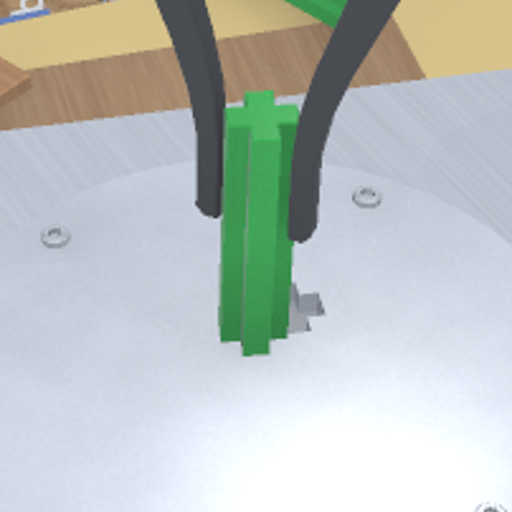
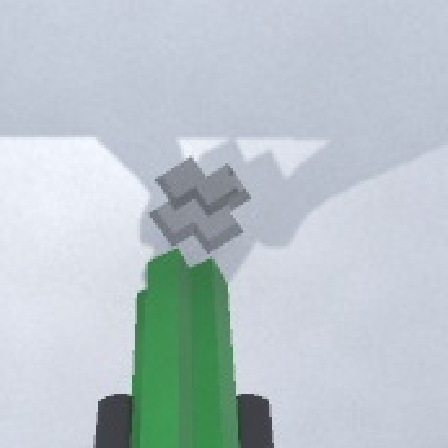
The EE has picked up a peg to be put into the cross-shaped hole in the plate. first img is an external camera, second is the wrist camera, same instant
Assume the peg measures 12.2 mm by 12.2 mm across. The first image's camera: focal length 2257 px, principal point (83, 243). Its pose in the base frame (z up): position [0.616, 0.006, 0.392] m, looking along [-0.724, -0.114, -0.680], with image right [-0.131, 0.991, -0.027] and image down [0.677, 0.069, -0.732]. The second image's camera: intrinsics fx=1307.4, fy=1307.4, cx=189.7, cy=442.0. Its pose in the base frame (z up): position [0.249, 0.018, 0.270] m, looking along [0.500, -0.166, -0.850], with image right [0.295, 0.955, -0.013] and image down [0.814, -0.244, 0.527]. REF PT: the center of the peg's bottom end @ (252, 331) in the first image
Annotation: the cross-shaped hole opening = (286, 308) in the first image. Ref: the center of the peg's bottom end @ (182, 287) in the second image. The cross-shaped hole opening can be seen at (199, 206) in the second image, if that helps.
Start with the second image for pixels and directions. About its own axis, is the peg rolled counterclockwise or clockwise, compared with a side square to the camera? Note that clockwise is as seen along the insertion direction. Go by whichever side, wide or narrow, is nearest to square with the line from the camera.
counterclockwise
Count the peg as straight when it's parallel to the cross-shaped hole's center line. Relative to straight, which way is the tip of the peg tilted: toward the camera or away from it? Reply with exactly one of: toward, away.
toward
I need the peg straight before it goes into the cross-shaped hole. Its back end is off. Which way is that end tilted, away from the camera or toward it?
Away from the camera.
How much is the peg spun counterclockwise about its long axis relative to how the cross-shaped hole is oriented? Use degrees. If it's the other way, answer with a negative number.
-6
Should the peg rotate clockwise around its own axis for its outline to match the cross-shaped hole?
no
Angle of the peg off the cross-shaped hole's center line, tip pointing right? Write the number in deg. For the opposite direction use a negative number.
-1
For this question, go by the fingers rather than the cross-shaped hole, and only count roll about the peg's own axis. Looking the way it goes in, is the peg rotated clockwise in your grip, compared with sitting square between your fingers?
No
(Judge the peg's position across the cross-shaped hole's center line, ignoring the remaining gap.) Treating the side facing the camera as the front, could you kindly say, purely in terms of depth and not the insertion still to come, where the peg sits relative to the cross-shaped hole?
Behind it
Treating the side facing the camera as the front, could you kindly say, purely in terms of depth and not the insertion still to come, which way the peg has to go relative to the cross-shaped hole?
Toward the front
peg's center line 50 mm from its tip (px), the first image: (261, 132)
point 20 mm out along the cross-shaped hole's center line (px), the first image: (290, 230)
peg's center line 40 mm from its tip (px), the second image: (184, 443)
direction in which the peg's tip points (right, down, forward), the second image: [-0.01, -0.56, 0.83]
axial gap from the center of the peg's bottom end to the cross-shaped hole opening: 3.1 mm
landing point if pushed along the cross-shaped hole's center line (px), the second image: (182, 278)
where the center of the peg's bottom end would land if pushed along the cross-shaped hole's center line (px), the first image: (252, 343)
